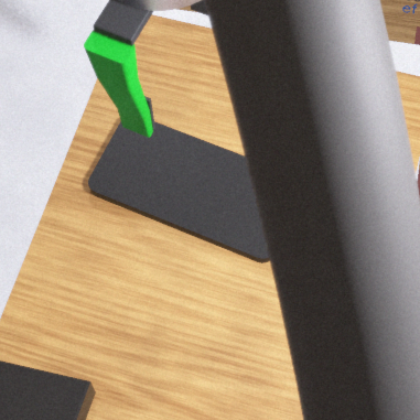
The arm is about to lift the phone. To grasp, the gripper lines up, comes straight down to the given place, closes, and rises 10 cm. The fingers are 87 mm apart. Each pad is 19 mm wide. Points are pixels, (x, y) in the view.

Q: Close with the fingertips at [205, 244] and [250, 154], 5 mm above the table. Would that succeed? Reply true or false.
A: true
